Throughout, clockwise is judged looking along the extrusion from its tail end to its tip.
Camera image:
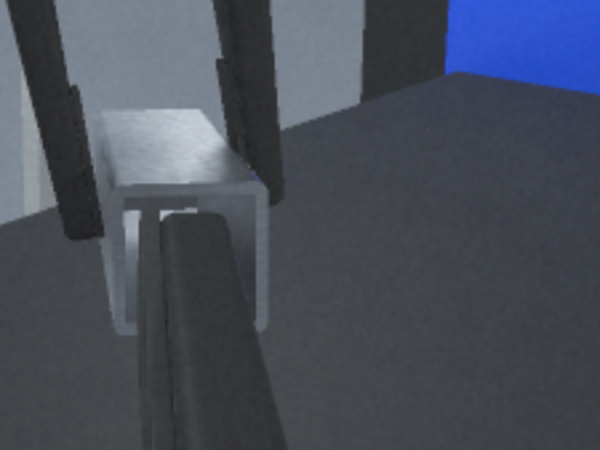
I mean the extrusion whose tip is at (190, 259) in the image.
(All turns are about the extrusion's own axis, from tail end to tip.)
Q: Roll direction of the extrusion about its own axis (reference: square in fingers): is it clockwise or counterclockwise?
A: Counterclockwise
